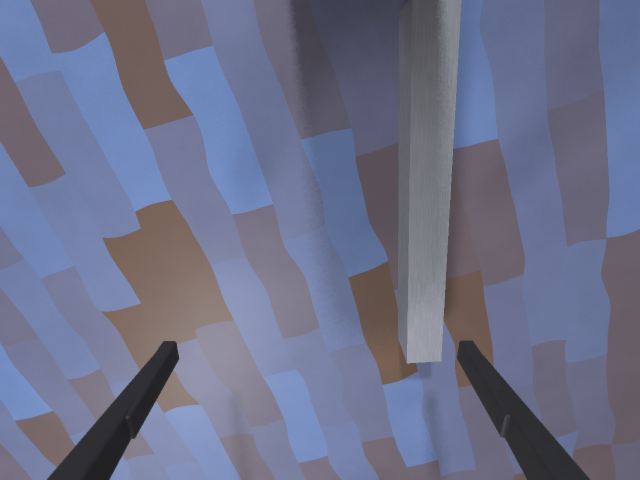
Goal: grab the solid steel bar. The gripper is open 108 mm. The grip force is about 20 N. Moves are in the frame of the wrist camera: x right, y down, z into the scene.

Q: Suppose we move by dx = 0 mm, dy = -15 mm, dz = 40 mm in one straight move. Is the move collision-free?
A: No

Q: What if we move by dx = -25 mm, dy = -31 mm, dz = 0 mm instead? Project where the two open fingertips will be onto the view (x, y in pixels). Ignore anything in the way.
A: [112, 269] and [392, 268]

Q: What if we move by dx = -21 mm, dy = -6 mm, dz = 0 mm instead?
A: [124, 334] and [404, 334]
